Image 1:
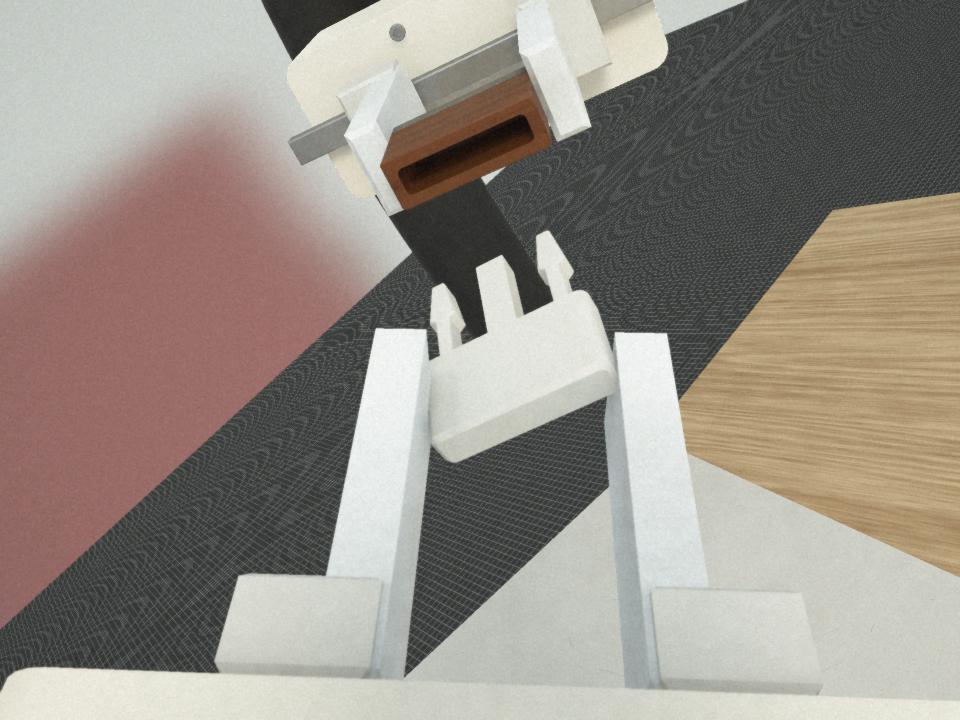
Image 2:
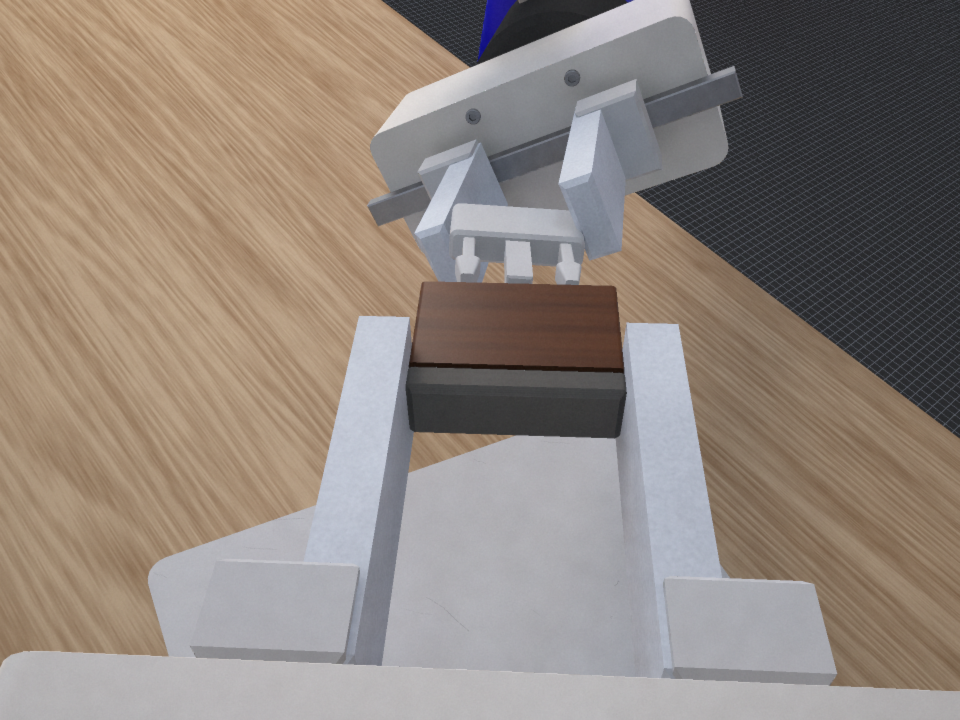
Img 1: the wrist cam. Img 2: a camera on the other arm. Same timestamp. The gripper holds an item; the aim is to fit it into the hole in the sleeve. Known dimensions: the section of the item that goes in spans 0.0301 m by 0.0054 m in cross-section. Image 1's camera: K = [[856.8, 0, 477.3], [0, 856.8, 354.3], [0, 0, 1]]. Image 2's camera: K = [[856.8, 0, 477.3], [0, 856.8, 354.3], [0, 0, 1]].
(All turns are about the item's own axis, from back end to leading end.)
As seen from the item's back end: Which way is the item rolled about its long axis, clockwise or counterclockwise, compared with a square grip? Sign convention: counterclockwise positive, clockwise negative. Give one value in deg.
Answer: 27.2
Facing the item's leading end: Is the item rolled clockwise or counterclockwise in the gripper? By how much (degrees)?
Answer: clockwise, 27.2°
